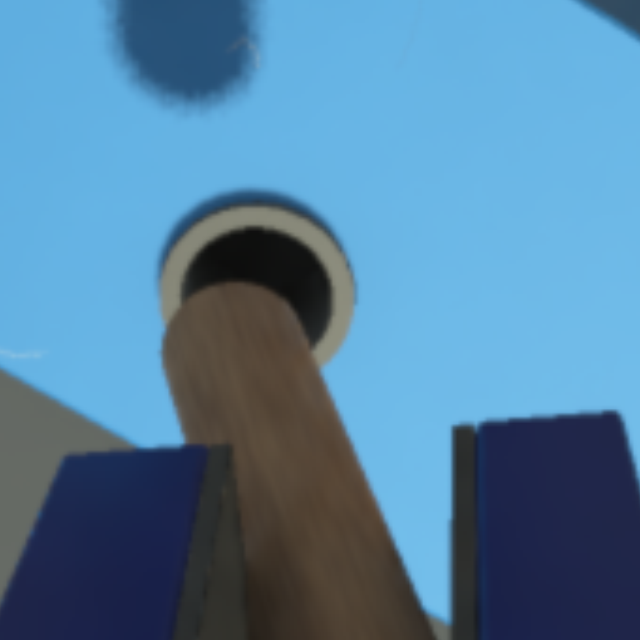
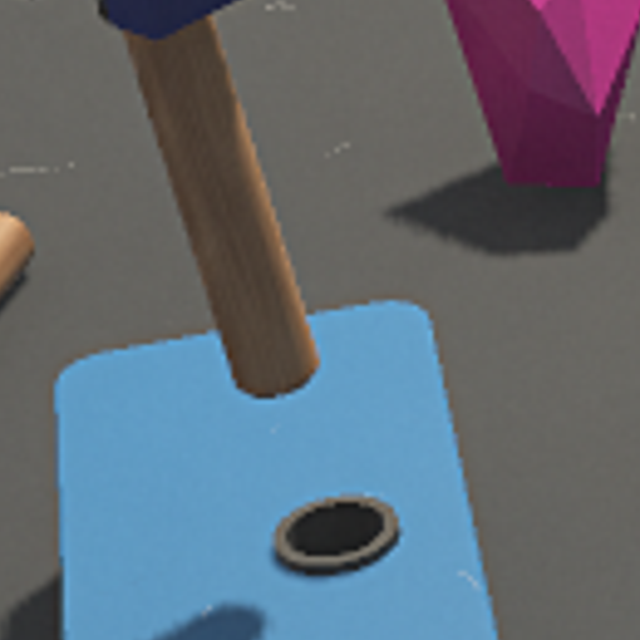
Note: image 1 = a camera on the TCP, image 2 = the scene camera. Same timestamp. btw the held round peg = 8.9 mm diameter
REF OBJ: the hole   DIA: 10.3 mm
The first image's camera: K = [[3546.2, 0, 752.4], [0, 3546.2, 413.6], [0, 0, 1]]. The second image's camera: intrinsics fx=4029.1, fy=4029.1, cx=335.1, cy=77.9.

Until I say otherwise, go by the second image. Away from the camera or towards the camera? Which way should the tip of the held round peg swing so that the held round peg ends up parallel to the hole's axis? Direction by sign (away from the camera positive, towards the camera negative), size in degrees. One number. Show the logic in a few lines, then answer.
Tip at (281, 384)
30 mm back along its center line: (194, 111)
If it were straight, that would be at (229, 119)
The difference has a component of 17.7 px away from the camera
At about 4.36 px/mm, that's 17.7 / 4.36 = 4.1 mm
Its tail end leans asin(4.1 / 30) = 8° that way, so its tip points towards the camera
=> 8

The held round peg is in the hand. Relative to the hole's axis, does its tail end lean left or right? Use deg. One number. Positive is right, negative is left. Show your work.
Tip at (281, 384)
30 mm back along its center line: (194, 111)
If it were straight, that would be at (229, 119)
The difference has a component of 32.5 px left
At about 10.24 px/mm, that's 32.5 / 10.24 = 3.2 mm
Its tail end leans asin(3.2 / 30) = 6° that way, so its tip points right
=> -6

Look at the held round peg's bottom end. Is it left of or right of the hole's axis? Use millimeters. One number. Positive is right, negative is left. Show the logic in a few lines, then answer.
Tip at (281, 384), hole at (335, 529)
Gap along the axis ≈ 19.2 mm
Pushed straight in, it lands at (312, 545)
Its miss has a component of 25.3 px left
Scale that way ≈ 9.75 px/mm
Offset = 25.3 / 9.75 = 2.6 mm
=> -2.6
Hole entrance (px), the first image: (257, 299)
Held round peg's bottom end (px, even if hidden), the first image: (231, 345)
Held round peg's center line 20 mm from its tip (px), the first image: (270, 451)
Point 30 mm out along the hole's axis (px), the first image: (229, 457)
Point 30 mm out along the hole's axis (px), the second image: (286, 275)
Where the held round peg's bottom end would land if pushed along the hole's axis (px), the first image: (248, 252)

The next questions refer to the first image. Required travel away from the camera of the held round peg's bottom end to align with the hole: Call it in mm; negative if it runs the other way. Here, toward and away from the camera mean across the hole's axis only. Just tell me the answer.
3.2

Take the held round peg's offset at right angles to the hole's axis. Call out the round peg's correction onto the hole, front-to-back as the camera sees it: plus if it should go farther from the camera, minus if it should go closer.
+3.2 mm
